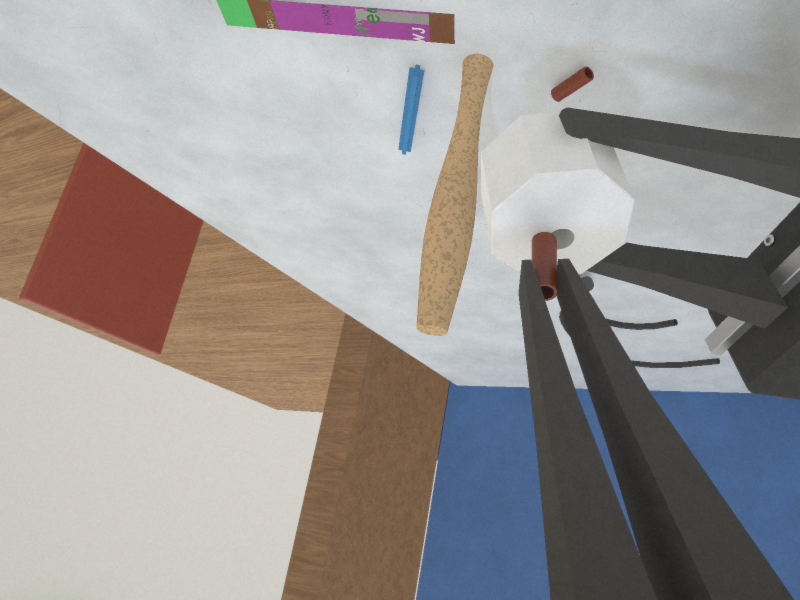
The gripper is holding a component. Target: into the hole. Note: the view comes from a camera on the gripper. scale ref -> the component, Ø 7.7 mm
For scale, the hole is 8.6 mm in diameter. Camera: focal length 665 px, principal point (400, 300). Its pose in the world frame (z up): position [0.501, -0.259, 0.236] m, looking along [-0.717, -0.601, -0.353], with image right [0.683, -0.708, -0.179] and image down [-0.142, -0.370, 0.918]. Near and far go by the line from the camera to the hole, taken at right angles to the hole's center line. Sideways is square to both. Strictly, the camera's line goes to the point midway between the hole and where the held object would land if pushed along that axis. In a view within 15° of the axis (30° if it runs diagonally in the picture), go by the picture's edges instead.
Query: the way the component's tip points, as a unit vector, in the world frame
[-0.28, -0.24, -0.93]
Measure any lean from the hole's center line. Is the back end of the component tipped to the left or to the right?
left
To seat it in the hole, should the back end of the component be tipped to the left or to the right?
right
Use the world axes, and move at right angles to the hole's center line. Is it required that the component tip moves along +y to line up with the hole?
no
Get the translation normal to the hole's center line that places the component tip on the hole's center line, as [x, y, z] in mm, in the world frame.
[3.6, -3.8, -1.1]
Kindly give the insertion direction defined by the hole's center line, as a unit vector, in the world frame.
[-0.40, -0.12, -0.91]
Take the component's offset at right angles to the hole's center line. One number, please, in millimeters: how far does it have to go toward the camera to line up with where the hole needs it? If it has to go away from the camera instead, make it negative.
-1.8 mm
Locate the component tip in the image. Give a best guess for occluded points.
(544, 241)
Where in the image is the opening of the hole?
(560, 239)
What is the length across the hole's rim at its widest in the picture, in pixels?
28
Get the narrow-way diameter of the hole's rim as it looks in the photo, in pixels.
20
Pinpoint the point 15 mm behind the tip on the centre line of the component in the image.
(544, 274)
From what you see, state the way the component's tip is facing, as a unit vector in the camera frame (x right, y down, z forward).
[0.14, -0.73, 0.67]
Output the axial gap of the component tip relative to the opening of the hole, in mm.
0.8
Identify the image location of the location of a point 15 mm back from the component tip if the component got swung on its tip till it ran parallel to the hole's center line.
(552, 275)
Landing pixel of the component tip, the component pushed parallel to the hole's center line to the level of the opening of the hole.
(543, 239)
